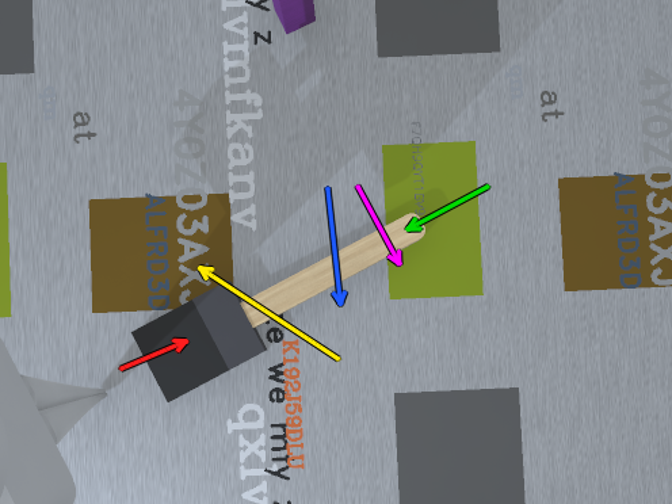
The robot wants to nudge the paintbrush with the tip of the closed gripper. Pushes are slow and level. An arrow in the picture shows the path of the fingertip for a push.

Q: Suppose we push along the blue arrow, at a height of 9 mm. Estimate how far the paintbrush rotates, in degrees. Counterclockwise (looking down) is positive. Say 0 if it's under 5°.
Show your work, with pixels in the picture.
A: The push goes from (327, 188) to (340, 303).
In the picture, it goes mostly down.
The center of mass is at (254, 311).
The push's line passes right of the center of mass.
Pushing down, right of the center of mass, turns it clockwise.
Answer: -19
